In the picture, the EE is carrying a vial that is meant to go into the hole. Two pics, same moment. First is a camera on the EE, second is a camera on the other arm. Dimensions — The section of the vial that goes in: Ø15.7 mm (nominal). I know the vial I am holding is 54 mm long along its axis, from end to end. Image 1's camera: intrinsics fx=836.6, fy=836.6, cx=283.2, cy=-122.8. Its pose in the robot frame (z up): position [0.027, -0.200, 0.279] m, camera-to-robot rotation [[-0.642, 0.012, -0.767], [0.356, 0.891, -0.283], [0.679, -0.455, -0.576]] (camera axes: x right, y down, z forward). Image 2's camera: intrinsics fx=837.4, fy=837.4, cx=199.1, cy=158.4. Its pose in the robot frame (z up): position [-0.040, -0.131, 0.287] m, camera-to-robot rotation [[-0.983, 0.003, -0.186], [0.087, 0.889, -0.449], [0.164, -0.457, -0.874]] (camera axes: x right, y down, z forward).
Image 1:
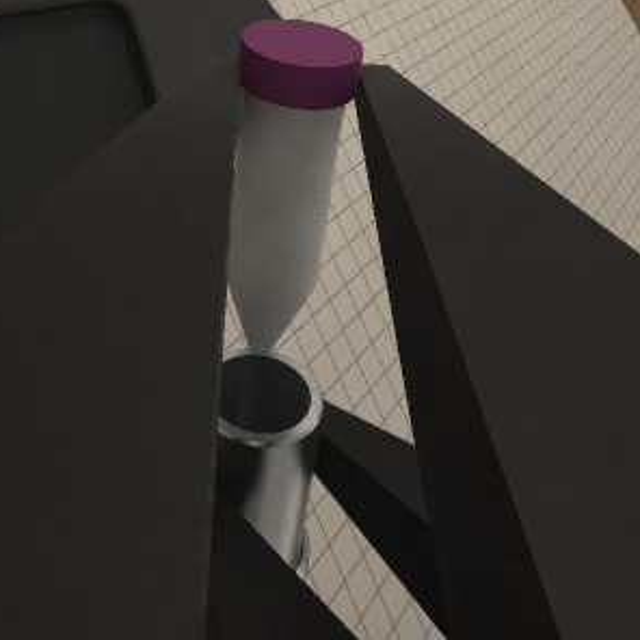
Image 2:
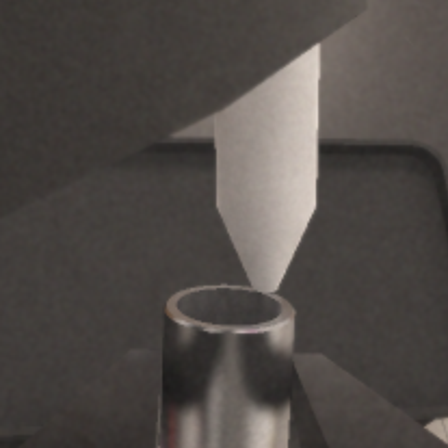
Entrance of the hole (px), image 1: (259, 391)
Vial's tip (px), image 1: (260, 346)
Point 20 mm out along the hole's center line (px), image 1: (276, 272)
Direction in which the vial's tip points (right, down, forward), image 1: [-0.13, 0.97, 0.18]
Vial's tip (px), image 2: (265, 288)
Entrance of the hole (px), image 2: (229, 305)
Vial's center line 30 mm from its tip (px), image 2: (266, 104)
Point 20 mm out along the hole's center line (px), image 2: (234, 177)
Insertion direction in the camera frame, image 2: [-0.03, 0.98, 0.18]
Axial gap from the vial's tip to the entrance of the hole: 0.3 mm
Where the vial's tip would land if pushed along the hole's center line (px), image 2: (265, 290)
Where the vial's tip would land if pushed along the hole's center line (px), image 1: (259, 347)
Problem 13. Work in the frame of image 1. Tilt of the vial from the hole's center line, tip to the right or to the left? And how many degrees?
Right, 0.3°
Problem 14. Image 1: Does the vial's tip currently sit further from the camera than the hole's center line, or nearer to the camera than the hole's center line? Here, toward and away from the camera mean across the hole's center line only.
Further
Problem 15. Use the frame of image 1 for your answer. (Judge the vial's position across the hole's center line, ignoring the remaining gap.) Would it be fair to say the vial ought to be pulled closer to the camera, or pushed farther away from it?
pulled
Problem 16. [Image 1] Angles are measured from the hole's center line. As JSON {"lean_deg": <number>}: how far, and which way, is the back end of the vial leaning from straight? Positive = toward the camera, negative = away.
{"lean_deg": 3.1}
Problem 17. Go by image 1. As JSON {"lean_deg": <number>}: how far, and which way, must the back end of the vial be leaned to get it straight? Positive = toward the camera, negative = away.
{"lean_deg": -3.1}
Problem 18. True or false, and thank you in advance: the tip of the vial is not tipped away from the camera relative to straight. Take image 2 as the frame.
False
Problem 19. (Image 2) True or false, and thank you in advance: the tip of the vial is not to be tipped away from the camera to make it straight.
True
